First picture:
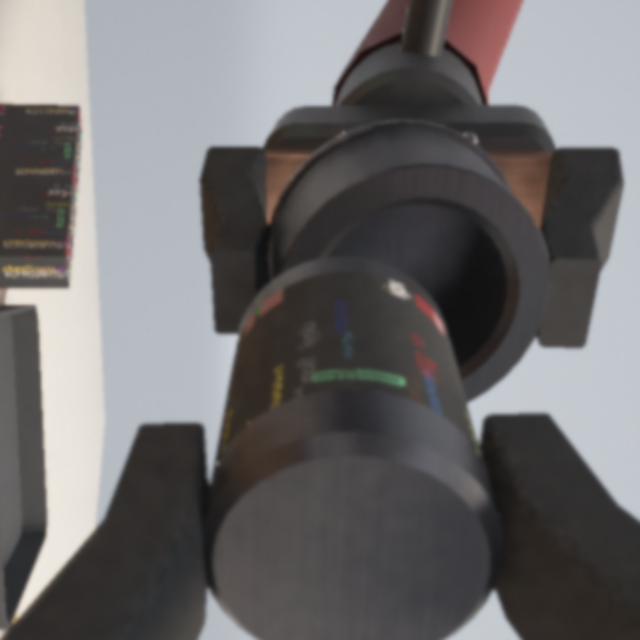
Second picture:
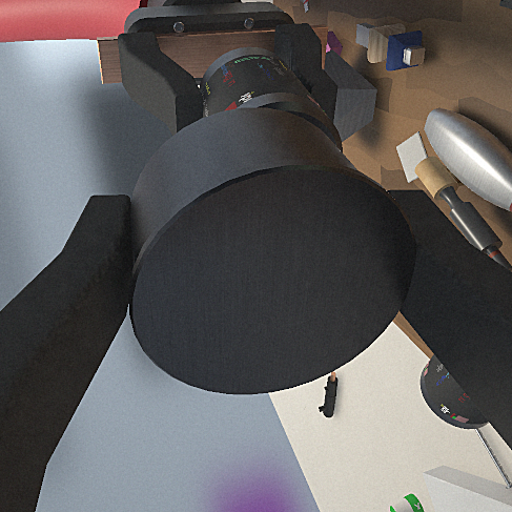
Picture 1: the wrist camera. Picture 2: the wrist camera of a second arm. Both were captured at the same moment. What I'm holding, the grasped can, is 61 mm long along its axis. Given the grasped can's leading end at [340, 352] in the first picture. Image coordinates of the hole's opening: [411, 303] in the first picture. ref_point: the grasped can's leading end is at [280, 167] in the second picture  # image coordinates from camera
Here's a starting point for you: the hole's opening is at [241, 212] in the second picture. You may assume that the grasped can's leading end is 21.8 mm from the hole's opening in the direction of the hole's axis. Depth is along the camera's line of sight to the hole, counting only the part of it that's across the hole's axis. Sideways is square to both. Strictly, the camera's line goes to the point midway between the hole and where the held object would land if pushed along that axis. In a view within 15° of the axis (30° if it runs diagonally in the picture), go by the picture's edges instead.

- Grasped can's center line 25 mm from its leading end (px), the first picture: [343, 422]
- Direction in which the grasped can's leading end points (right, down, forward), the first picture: [0.08, -0.55, 0.83]
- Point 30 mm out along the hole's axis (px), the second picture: [219, 160]
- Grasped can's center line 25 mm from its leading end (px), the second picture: [263, 132]
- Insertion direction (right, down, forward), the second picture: [0.18, 0.53, -0.83]
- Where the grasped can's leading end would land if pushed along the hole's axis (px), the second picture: [304, 205]
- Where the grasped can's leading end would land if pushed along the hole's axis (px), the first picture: [330, 305]
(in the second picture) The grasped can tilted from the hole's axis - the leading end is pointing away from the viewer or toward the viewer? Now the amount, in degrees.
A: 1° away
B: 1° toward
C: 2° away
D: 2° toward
D
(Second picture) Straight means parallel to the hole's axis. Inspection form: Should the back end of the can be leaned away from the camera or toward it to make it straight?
The back end should be leaned 2° toward the camera.
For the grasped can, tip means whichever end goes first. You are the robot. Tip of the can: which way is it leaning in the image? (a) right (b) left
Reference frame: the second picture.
b
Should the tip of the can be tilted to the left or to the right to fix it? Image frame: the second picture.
The tip should be tilted to the right.
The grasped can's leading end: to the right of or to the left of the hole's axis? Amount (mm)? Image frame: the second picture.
14.9 mm right
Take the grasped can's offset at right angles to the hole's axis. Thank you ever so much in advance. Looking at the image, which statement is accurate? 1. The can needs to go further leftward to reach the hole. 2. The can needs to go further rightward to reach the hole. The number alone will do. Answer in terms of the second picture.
1
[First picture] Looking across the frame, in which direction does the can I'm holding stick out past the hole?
To the left.
